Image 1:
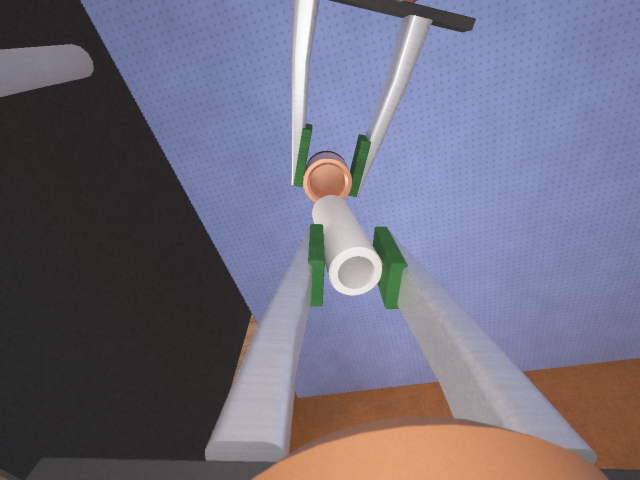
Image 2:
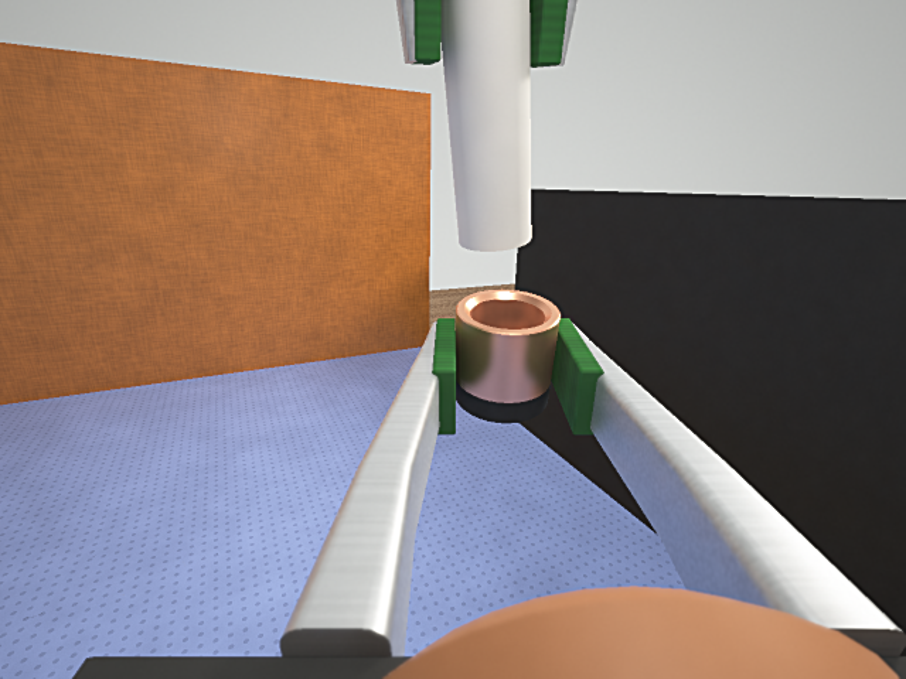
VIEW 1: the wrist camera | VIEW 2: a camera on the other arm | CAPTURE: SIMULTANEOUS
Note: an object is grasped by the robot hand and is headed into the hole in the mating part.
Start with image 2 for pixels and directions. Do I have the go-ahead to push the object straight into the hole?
No. Swing the object's rear end 6° right, pivoting on its tip. Move the object 5.8 mm right and 13.5 mm towards the camera. Then guide it straight in.
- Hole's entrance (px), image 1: (327, 183)
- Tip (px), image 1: (330, 212)
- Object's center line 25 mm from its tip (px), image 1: (336, 227)
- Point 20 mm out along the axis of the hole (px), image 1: (328, 191)
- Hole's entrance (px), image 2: (507, 309)
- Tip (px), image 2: (494, 239)
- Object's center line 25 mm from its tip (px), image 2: (490, 158)
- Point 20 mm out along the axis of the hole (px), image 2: (512, 248)
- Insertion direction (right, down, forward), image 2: [-0.02, 0.87, 0.49]
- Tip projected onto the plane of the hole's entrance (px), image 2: (491, 291)
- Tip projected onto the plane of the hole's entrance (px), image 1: (329, 204)
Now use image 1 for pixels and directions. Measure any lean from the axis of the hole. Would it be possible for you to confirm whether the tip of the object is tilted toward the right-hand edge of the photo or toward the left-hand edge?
It is tilted toward the left-hand edge.
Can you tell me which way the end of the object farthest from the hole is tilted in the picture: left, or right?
Right
